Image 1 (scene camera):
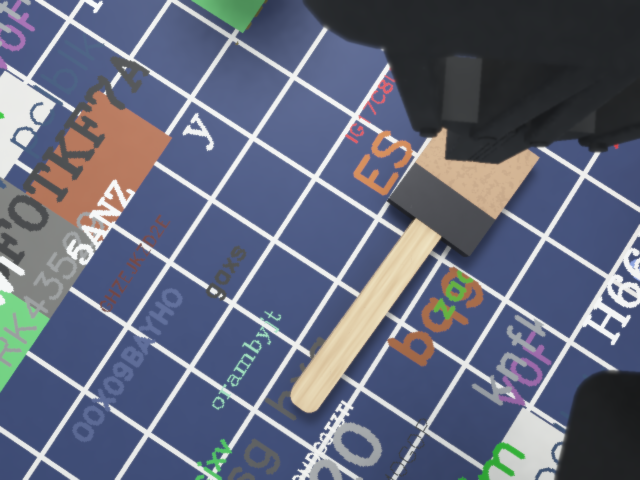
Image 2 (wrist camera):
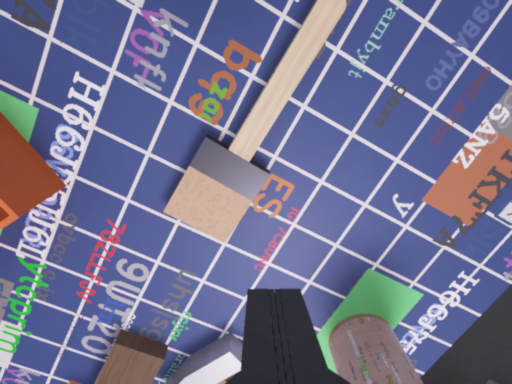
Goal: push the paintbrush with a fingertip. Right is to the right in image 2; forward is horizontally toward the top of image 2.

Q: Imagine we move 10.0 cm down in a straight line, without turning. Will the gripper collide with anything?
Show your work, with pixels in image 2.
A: Path of the gripper's tip: (273, 308) to (259, 198)
Height above the table: 16.0 cm to 6.0 cm
Nothing is in the way.
Answer: No.
